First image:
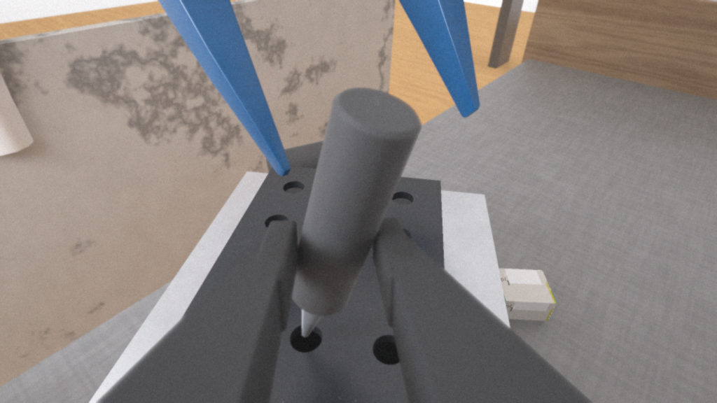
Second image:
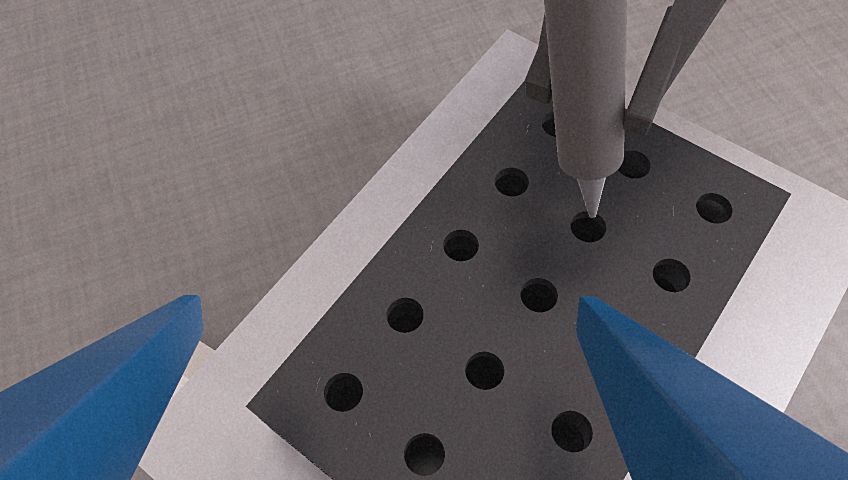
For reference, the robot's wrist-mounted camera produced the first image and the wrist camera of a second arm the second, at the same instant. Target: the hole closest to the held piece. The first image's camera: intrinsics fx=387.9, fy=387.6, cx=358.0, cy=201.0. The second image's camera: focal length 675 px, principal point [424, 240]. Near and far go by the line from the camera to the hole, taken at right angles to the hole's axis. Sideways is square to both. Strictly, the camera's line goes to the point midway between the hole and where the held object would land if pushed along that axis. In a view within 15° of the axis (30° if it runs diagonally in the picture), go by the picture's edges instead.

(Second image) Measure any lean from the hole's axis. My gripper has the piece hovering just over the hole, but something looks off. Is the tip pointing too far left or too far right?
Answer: Too far right.
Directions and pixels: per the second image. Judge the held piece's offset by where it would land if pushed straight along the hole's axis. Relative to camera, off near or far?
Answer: Far
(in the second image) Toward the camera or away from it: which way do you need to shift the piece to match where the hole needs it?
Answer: Toward
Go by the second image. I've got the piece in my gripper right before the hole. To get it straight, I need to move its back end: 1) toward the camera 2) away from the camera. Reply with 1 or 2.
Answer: 1
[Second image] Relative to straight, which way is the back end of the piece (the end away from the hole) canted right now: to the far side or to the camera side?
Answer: Far side
